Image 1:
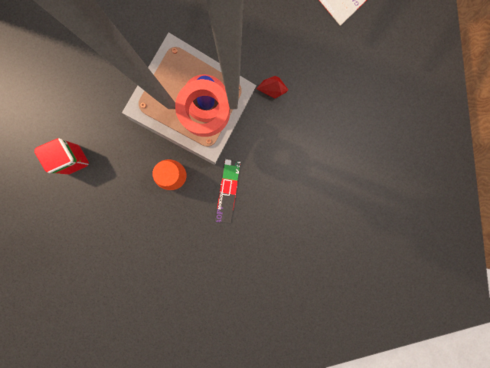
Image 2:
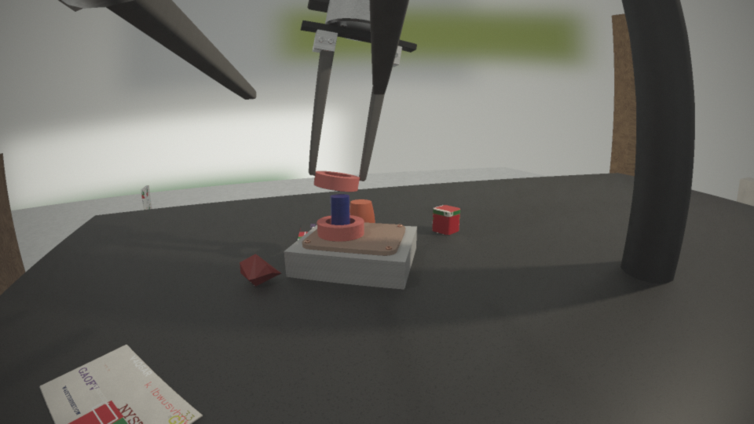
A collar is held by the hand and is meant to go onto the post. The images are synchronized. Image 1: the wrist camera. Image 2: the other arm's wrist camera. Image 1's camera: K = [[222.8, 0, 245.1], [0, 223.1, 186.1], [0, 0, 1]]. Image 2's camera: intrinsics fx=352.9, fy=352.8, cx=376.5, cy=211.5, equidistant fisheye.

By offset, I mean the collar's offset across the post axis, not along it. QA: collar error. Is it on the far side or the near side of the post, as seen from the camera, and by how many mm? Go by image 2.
Far side, 21.1 mm
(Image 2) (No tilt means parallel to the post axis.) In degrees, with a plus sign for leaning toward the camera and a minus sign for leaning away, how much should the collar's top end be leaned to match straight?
+2.0°
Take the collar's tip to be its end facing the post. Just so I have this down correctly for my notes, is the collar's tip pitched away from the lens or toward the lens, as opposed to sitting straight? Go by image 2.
Toward
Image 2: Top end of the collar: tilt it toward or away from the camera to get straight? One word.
toward
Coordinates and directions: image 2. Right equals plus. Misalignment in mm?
-3.3 mm
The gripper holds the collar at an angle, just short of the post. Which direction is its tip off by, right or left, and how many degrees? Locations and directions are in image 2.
Left, 9.1 degrees
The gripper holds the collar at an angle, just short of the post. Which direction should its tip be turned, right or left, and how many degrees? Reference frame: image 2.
Right, 9.1 degrees
